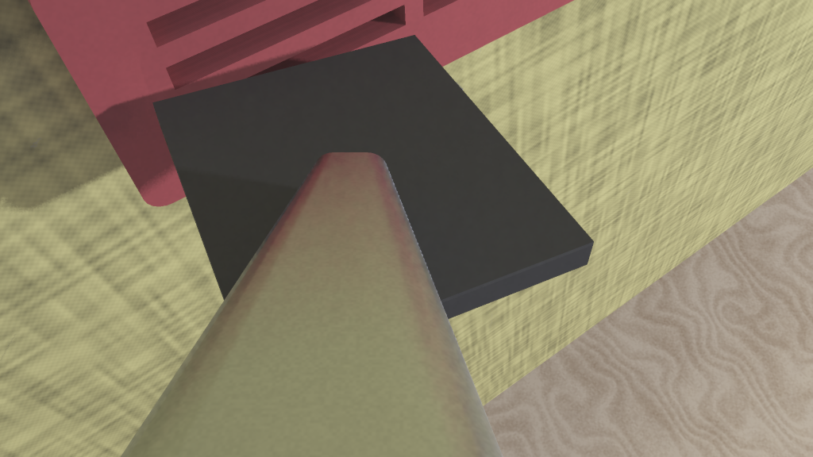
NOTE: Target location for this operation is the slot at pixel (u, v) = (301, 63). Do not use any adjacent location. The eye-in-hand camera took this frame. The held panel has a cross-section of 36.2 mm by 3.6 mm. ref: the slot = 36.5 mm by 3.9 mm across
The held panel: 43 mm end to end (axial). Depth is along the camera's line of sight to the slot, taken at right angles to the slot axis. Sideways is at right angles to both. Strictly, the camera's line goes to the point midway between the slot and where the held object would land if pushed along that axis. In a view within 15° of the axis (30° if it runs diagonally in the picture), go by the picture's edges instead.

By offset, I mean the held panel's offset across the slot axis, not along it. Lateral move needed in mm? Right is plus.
2 mm

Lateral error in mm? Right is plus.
-2 mm

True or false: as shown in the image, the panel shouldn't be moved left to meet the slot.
True

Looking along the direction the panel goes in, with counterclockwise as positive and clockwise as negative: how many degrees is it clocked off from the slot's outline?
-6°

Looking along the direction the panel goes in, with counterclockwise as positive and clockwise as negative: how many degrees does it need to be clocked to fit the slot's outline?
6°

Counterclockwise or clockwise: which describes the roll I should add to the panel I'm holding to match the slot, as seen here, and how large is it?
Counterclockwise, 6°.

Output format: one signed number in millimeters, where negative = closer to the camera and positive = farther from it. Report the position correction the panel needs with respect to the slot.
6

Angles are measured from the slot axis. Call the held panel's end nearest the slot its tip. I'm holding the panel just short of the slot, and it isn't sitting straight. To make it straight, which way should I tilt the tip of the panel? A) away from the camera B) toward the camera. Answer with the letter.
B

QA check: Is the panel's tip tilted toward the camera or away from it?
The tip is tilted 9° away from the camera.

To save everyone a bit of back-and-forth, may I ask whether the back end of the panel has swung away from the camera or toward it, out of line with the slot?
Toward

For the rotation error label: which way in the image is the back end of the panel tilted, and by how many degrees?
Left, 5°
